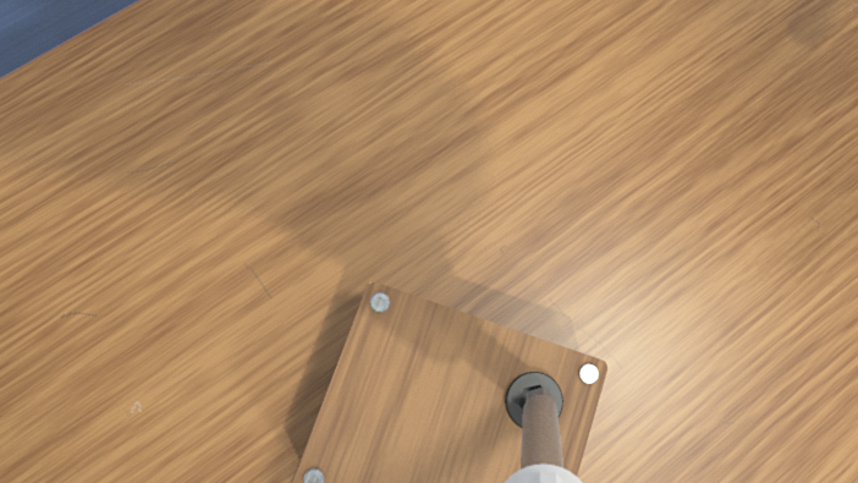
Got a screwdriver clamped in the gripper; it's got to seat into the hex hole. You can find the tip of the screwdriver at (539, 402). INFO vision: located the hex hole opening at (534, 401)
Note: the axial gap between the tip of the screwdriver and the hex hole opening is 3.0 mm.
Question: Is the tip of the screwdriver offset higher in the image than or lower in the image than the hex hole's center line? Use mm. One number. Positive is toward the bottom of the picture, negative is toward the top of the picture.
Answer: 0
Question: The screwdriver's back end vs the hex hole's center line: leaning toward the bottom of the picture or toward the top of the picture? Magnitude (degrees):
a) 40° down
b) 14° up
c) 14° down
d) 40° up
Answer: c
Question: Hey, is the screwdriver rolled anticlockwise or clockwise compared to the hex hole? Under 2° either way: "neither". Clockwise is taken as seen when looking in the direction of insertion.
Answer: anticlockwise
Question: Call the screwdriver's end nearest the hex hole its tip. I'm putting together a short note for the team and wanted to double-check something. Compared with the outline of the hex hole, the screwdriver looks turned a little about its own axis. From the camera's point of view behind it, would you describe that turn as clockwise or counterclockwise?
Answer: Counterclockwise
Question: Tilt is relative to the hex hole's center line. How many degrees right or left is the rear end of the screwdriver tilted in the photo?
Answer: 8° left.
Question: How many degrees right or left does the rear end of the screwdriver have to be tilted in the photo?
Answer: 8° right.
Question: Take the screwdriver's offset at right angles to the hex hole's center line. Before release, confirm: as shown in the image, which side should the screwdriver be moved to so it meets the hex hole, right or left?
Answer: Left
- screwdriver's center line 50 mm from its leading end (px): (541, 459)
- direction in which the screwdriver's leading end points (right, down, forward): [0.02, 0.00, 1.00]
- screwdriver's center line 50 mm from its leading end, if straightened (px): (570, 406)
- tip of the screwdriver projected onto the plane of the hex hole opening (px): (538, 402)
